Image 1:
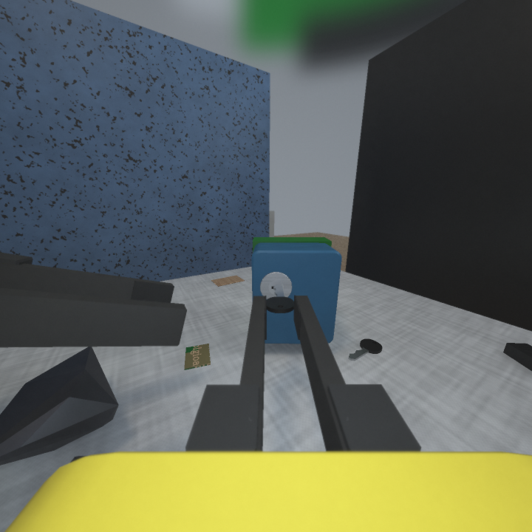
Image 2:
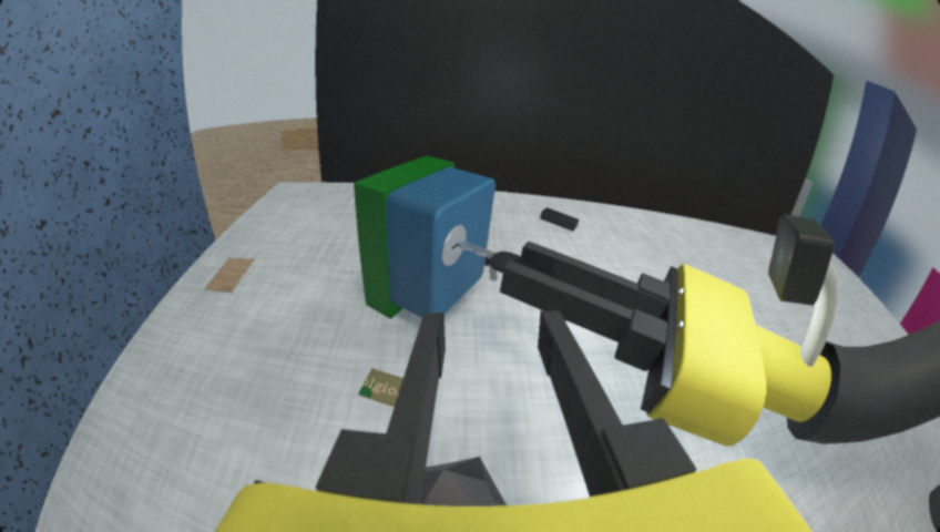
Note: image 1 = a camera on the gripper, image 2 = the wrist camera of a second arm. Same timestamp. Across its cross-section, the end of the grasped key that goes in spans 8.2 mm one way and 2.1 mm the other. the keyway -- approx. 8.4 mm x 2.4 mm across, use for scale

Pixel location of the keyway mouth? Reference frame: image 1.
(276, 287)
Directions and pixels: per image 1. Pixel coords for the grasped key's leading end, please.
(277, 286)
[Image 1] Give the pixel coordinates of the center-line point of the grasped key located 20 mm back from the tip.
(278, 295)
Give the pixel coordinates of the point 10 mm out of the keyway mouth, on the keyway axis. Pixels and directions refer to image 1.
(276, 291)
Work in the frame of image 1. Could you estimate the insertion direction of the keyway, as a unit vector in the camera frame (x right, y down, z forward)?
[0.01, -0.28, 0.96]
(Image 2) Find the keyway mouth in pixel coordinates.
(455, 246)
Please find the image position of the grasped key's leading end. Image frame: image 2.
(459, 243)
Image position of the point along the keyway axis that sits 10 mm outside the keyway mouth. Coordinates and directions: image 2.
(467, 251)
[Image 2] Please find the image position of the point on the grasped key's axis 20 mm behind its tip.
(484, 253)
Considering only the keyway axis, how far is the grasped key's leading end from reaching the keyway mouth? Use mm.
2 mm
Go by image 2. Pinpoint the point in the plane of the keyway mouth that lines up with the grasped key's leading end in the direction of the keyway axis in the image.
(456, 242)
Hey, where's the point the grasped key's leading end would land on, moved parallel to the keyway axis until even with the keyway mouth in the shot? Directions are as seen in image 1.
(277, 285)
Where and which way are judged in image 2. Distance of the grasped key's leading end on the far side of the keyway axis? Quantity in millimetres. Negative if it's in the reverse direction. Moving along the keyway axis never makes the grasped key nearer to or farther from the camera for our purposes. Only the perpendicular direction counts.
0
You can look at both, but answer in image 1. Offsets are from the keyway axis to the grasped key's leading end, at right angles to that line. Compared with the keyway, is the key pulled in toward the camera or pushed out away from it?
Pulled in
